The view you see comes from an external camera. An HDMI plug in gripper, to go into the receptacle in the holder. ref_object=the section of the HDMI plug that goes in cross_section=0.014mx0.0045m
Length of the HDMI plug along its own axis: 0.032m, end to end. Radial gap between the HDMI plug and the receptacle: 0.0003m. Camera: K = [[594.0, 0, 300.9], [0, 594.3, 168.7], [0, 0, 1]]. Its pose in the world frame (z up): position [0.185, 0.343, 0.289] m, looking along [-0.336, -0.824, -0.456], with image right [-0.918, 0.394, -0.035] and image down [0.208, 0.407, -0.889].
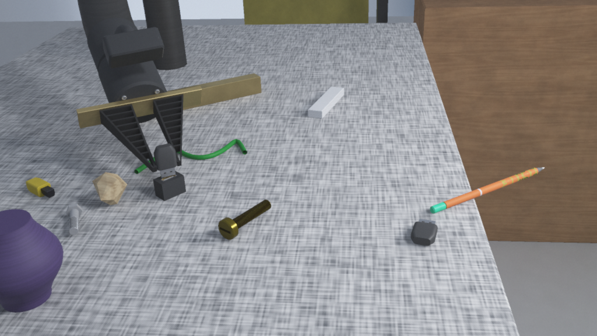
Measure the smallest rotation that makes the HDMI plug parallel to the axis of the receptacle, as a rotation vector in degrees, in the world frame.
[0, 0, 0]

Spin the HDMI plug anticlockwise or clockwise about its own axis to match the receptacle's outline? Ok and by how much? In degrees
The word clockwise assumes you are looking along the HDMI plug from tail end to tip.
Hard to tell from this view: somewhere between 2 degrees anticlockwise and 34 degrees anticlockwise. I'd look again from closer, or from another side.

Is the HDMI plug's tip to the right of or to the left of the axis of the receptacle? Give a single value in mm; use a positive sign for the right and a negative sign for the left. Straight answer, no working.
-0.1
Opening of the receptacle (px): (168, 177)
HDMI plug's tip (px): (168, 175)
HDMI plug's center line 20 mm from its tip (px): (165, 156)
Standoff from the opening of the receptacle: 2.2 mm
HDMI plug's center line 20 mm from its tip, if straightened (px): (165, 156)
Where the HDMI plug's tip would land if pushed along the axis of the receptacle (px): (168, 177)
